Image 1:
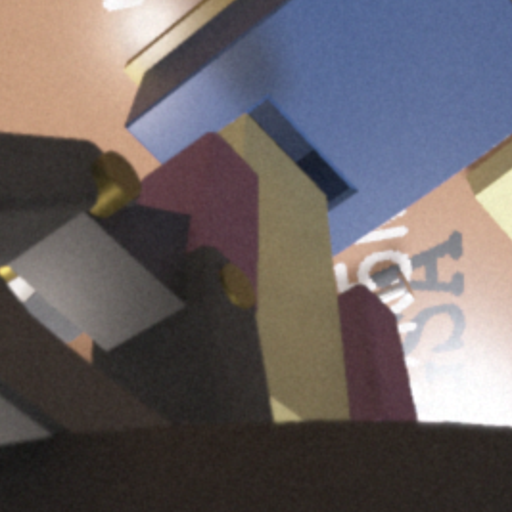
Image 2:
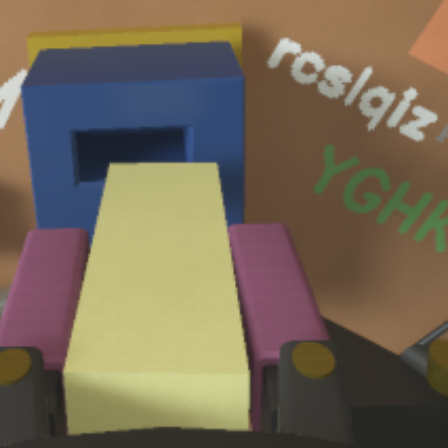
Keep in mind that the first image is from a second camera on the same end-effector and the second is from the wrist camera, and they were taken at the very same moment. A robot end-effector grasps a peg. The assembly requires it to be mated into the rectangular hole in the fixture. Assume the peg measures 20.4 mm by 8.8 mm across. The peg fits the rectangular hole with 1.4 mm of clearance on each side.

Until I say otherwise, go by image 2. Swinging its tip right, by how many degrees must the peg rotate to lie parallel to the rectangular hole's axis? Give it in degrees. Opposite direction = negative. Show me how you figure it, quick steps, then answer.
Tip at (163, 183)
50 mm back along its center line: (156, 405)
If it were straight, that would be at (175, 419)
The difference has a component of 19.3 px left
At about 8.92 px/mm, that's 19.3 / 8.92 = 2.2 mm
Its back end leans asin(2.2 / 50) = 3° that way, so its tip points right
Answer: -3
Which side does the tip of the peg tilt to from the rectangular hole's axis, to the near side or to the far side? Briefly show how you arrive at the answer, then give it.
Tip at (163, 183)
50 mm back along its center line: (156, 405)
If it were straight, that would be at (175, 419)
The difference has a component of 13.9 px to the near side
At about 6.87 px/mm, that's 13.9 / 6.87 = 2.0 mm
Its back end leans asin(2.0 / 50) = 2° that way, so its tip points to the far side
Answer: Far side
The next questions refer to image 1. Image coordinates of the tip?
(265, 170)
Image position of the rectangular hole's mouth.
(284, 166)
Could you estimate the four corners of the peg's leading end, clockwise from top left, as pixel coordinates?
(202, 142), (245, 112), (325, 196), (283, 222)
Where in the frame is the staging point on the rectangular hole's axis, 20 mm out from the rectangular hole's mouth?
(288, 233)
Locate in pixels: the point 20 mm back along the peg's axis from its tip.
(264, 251)
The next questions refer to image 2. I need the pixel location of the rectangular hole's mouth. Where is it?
(133, 157)
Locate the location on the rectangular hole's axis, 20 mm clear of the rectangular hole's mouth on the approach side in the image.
(130, 212)
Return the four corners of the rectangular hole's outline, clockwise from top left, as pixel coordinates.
(75, 134), (188, 129), (189, 179), (79, 184)
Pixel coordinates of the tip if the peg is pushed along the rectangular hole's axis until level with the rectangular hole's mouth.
(162, 159)
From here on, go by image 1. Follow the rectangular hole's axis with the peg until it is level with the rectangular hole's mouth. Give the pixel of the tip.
(265, 140)
